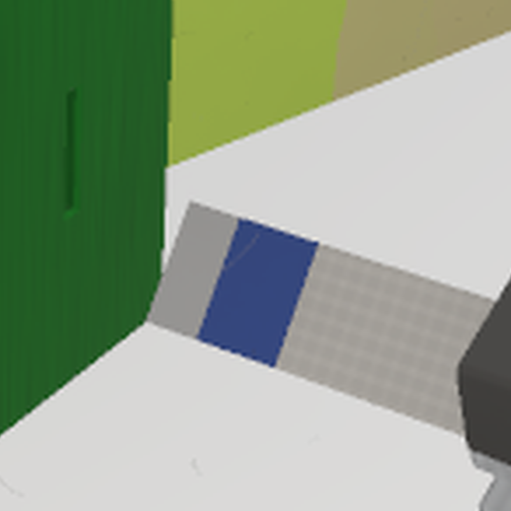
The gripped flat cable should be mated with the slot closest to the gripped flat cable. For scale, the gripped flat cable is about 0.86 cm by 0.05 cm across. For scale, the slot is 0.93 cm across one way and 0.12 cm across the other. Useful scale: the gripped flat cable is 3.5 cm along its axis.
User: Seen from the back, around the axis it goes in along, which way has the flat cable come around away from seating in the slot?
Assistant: Clockwise

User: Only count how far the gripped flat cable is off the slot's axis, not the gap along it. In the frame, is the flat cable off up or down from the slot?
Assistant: down

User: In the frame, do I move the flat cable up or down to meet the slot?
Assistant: up

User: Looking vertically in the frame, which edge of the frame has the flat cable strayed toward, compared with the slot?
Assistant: The bottom edge

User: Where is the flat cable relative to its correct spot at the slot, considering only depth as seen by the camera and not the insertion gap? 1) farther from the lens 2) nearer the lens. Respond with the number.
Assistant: 1

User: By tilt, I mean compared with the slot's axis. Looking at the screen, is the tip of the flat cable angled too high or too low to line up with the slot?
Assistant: Too low

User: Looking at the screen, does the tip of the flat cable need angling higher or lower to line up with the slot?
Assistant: Higher
